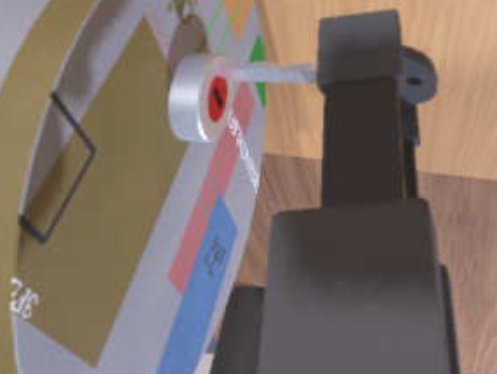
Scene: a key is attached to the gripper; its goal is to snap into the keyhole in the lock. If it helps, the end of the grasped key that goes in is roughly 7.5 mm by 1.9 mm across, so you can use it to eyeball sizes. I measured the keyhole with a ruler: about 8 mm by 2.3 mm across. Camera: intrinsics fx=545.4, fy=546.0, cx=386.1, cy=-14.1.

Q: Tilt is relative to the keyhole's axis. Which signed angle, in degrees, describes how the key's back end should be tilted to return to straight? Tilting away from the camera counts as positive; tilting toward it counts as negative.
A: +9°

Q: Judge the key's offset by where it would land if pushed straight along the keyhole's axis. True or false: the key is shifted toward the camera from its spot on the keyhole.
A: True

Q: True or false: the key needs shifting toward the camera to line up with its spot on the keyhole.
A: False

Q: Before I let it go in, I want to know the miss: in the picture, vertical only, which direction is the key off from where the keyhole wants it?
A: Up

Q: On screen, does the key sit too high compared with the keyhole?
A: Yes
